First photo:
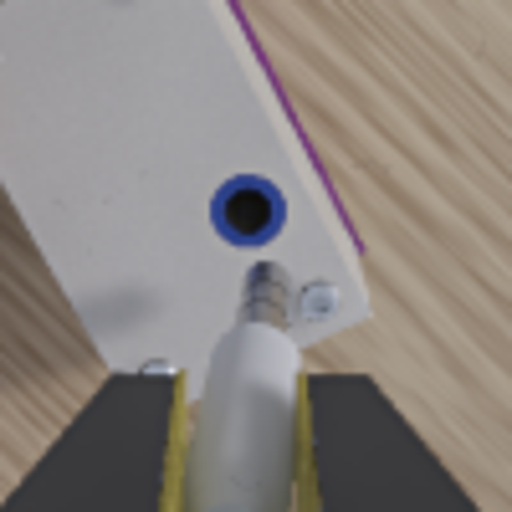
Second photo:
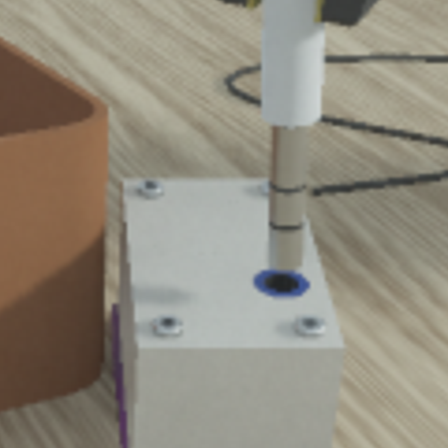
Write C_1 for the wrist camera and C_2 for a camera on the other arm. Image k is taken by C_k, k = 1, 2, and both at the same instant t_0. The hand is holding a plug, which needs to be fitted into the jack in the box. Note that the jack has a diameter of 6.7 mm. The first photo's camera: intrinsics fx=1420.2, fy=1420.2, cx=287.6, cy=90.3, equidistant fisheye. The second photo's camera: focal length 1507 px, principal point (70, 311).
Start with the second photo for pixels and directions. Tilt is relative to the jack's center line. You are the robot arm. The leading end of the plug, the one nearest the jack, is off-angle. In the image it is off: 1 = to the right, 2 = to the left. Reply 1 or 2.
1
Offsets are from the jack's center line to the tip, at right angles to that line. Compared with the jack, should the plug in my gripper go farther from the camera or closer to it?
It should go farther from the camera.
